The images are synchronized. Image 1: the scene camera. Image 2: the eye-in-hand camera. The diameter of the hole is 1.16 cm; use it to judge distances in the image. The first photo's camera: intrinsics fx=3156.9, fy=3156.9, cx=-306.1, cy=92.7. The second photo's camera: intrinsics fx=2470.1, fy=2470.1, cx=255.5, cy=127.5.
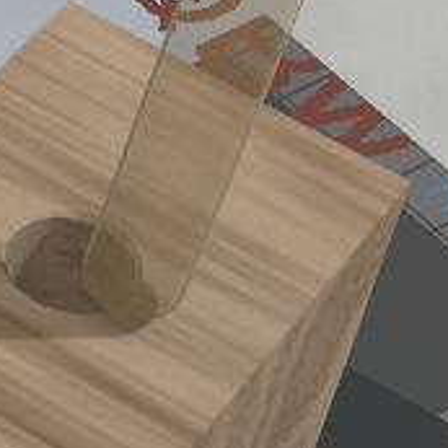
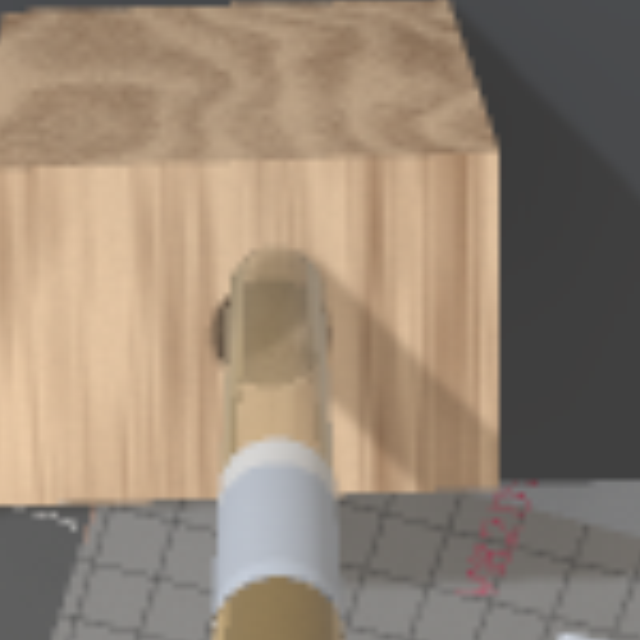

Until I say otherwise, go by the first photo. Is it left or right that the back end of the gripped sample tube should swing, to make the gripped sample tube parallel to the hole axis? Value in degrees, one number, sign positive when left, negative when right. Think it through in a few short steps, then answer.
Leading end at (131, 284)
30 mm back along its center line: (227, 34)
If it were straight, that would be at (204, 29)
The difference has a component of 23.9 px right
At about 12.64 px/mm, that's 23.9 / 12.64 = 1.9 mm
Its back end leans asin(1.9 / 30) = 4° that way, so its leading end points left
So: 4
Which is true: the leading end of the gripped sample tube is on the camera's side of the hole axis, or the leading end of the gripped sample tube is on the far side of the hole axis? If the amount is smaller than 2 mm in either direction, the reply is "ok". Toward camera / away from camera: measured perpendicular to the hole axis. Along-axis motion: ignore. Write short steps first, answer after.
The first photo: leading end at (131, 284), hole at (71, 260)
The second photo: leading end at (276, 287), hole at (271, 336)
Let g be the gap along the axis, d the offset away from the first photo's camera, and s the offset to the right in the first photo
s ≈ 5.5 mm
In the first photo it looks -0.6 mm out along the axis: 0.71 g + 0.71 d - 0.01 s = -0.6
In the second photo it looks 0.8 mm across the axis (right is positive): -0.95 d - 0.3 s = 0.8
Solving: g = 1.8 mm, d = -2.6 mm
So: Camera's side
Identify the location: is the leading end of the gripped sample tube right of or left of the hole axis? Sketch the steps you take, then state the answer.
Leading end at (131, 284), hole at (71, 260)
Gap along the axis ≈ 1.8 mm
Pushed straight in, it lands at (127, 298)
Its miss has a component of 63.8 px right
Scale that way ≈ 11.55 px/mm
Offset = 63.8 / 11.55 = 5.5 mm
So: Right
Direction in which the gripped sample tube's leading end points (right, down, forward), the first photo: [-0.16, 0.71, 0.69]
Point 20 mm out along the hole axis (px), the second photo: (277, 424)
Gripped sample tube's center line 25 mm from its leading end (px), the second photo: (276, 382)
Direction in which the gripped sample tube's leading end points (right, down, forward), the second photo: [0.01, -0.28, 0.96]
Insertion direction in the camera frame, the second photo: [-0.02, -0.33, 0.94]
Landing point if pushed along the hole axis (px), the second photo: (275, 280)
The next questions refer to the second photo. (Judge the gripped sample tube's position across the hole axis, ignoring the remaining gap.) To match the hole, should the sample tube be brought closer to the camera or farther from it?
Farther
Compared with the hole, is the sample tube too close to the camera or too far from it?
Too close
